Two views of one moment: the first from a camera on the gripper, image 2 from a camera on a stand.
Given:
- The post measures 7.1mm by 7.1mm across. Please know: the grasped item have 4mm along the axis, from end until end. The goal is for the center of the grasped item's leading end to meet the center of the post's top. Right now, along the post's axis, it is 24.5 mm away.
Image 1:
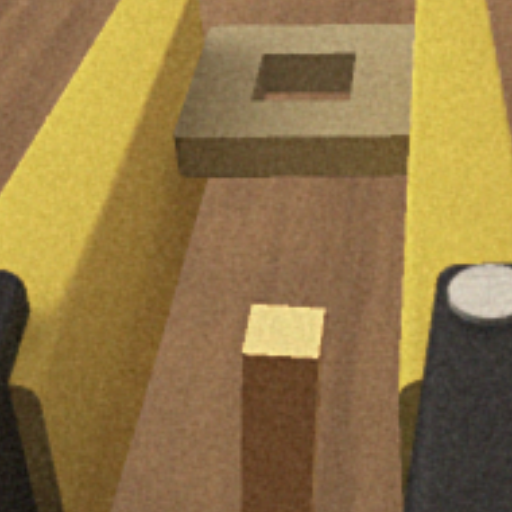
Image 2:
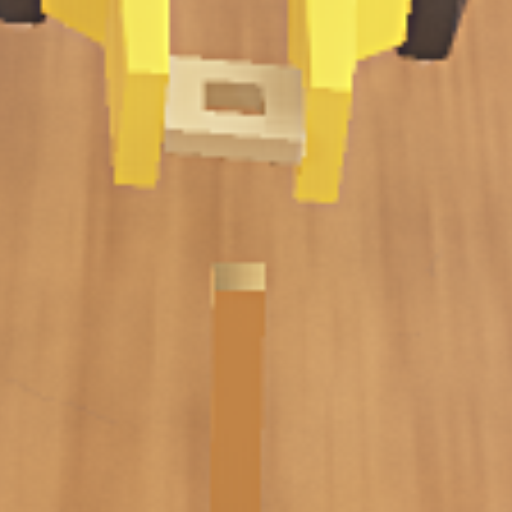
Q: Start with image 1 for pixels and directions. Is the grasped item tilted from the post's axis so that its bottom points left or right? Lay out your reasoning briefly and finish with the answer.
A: Bottom at (307, 116)
10 mm back along its center line: (300, 13)
If it were straight, that would be at (311, 13)
The difference has a component of 11.4 px left
At about 12.15 px/mm, that's 11.4 / 12.15 = 0.9 mm
Its top leans asin(0.9 / 10) = 5° that way, so its bottom points right
Answer: Right
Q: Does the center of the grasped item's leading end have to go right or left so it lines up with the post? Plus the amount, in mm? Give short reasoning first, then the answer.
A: Bottom at (307, 116), post at (284, 330)
Gap along the axis ≈ 24.5 mm
Pushed straight on, it lands at (299, 336)
Its miss has a component of 15.7 px right
Scale that way ≈ 10.53 px/mm
Offset = 15.7 / 10.53 = 1.5 mm
Answer: 1.5 mm left
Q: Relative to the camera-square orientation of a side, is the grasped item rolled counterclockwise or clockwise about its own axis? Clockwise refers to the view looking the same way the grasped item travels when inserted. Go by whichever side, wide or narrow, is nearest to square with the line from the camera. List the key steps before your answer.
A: Across its bottom, its midline runs from (197, 118) to (418, 115)
Square to the camera, that would run from (196, 125) to (417, 108)
So it's rolled about 8° clockwise
Answer: Clockwise
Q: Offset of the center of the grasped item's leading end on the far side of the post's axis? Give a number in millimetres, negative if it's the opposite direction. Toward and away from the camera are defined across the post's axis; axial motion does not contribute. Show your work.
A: Image 1: bottom at (307, 116), post at (284, 330)
Image 2: bottom at (230, 123), post at (239, 276)
Let g be the gap along the axis, d the offset away from image 1's camera, and s the offset to the right in image 1
s ≈ 1.5 mm
In image 1 it looks 18.1 mm out along the axis: 0.76 g + 0.65 d = 18.1
In image 2 it looks 20.8 mm out along the axis: 0.83 g - 0.55 d - 0.06 s = 20.8
Solving: g = 24.6 mm, d = -0.9 mm
Answer: -0.9
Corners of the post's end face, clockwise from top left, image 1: (252, 304), (324, 308), (318, 358), (242, 353)
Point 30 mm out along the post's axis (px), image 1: (292, 56)
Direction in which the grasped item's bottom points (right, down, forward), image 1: [0.01, 0.88, 0.48]
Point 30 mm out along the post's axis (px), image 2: (243, 91)
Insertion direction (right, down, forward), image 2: [-0.01, 0.86, 0.52]
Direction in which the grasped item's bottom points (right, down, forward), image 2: [-0.11, 0.85, 0.51]
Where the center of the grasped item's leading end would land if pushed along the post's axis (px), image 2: (228, 273)
